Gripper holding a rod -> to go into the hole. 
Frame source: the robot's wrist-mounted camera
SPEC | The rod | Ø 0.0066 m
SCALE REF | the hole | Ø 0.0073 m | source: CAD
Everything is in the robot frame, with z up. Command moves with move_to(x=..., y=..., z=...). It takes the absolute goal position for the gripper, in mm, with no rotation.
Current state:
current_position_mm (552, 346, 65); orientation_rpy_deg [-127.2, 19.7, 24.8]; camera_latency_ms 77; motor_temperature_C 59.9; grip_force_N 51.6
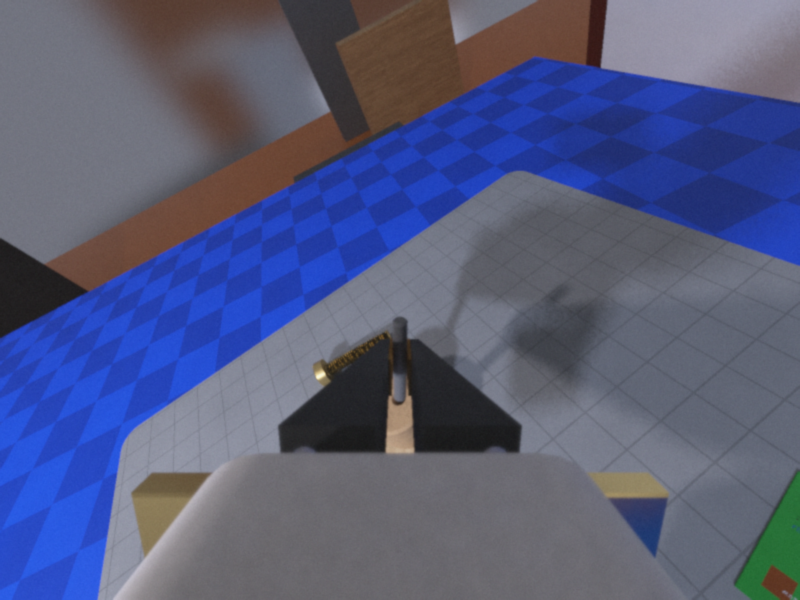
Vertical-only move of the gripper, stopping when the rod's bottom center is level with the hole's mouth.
move_to(x=552, y=346, z=59)
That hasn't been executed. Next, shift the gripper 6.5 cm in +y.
move_to(x=552, y=411, z=65)
